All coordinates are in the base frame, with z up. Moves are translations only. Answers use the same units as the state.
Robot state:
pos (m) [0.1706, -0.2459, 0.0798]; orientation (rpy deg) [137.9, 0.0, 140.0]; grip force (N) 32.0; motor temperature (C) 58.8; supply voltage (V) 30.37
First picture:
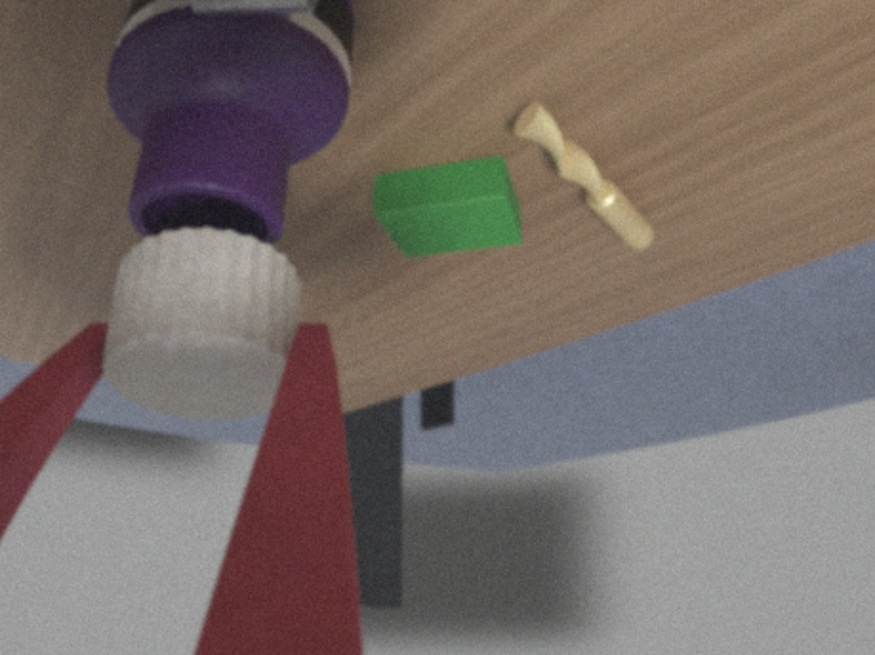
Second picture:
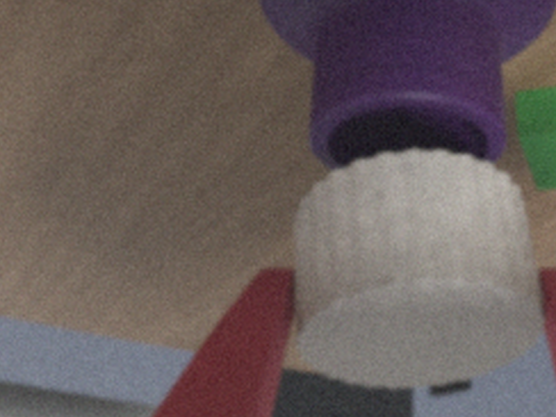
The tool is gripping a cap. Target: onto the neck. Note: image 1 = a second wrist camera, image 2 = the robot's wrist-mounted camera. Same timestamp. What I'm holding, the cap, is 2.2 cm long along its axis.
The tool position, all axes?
[0.1706, -0.2459, 0.0798]
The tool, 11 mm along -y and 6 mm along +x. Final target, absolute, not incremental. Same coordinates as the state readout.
[0.1766, -0.2569, 0.0798]
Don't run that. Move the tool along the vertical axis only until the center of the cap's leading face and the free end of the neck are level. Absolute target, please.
[0.1706, -0.2459, 0.0691]
